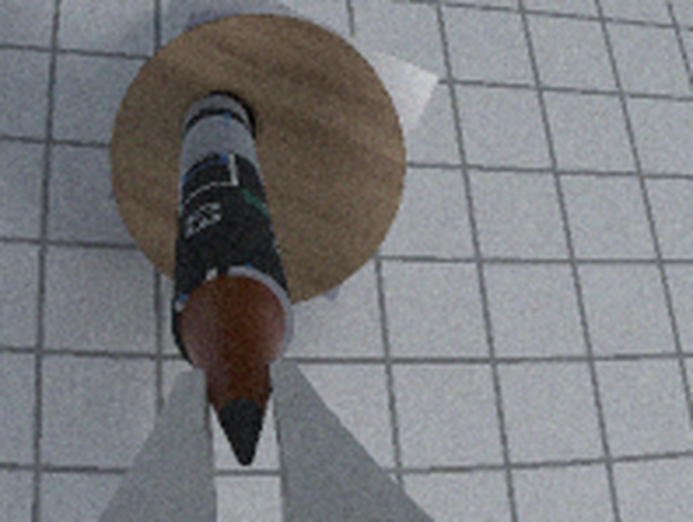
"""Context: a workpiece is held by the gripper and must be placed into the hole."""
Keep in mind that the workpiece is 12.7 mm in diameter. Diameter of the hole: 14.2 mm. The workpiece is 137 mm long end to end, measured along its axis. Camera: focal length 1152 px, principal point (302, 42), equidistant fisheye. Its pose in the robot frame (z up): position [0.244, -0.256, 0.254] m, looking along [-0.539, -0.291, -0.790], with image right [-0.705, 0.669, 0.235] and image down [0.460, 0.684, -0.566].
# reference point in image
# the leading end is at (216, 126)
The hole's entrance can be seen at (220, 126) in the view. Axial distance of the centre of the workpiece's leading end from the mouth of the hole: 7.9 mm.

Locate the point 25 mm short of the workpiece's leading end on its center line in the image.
(218, 154)
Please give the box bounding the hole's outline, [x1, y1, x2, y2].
[185, 90, 255, 161]
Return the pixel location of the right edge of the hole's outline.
(255, 126)
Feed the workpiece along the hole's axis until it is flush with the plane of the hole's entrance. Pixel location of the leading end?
(220, 123)
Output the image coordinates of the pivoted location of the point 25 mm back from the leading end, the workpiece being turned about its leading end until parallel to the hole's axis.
(199, 139)
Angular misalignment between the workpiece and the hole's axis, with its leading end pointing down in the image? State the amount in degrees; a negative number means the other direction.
-5.9
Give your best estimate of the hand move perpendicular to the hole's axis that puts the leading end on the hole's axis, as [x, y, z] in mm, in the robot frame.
[0.3, 0.4, -0.3]
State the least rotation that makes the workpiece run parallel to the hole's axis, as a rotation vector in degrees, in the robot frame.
[7, 1, -6]
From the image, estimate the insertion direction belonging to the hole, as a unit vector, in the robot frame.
[-0.57, -0.28, -0.77]
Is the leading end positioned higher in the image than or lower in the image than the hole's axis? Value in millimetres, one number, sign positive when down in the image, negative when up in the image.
-0.6
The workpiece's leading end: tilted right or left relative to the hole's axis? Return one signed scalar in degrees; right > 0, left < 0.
-7.2
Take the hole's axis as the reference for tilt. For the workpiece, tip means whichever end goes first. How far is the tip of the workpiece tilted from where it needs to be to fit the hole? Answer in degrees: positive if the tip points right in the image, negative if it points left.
-7.2°
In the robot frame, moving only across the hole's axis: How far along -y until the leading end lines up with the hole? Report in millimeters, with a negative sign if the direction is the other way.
-0.4
